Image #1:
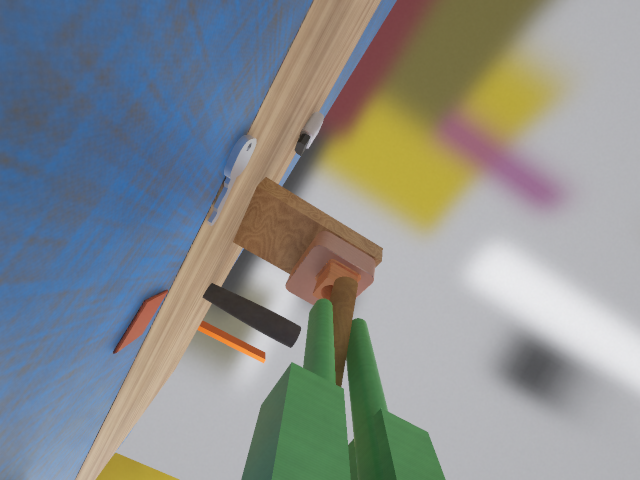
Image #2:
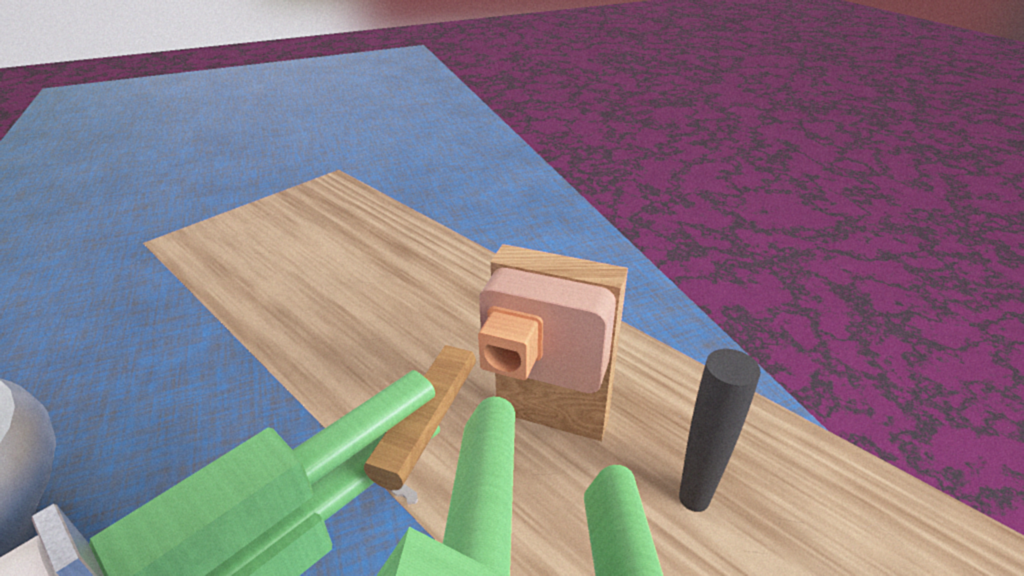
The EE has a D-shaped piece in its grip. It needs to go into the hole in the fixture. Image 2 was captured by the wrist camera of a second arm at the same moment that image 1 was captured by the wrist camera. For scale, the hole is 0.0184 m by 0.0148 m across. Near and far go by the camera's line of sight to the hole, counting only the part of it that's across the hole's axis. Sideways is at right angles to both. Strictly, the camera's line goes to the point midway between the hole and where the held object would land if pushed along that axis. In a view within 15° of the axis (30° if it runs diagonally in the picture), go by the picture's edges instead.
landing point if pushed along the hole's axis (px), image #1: (347, 279)
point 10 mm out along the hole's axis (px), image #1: (330, 305)
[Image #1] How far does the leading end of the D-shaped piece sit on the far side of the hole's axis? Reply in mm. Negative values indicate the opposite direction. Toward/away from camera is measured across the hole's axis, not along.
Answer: -18
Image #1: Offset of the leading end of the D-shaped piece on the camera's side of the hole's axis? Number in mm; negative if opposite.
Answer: 18
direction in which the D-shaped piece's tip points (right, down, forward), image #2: [0.35, -0.56, 0.75]
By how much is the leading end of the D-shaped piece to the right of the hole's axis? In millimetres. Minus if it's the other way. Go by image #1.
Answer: 7
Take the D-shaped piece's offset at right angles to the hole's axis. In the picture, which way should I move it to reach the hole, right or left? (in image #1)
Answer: left
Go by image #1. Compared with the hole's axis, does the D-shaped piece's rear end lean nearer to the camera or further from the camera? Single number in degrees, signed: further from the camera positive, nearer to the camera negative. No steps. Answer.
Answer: 0
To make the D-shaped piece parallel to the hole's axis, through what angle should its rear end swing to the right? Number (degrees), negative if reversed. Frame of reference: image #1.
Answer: 0
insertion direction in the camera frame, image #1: [0.23, -0.58, 0.78]
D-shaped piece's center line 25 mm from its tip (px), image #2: (435, 393)
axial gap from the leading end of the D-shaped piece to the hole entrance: 6 mm
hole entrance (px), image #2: (502, 356)
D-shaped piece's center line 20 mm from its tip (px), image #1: (341, 310)
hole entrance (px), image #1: (333, 294)
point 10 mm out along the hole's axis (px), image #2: (494, 371)
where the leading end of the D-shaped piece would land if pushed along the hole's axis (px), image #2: (464, 347)
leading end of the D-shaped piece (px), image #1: (346, 285)
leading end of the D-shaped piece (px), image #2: (459, 355)
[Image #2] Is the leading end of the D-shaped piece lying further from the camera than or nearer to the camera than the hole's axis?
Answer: further
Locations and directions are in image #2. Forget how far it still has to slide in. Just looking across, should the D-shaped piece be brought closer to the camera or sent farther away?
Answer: closer
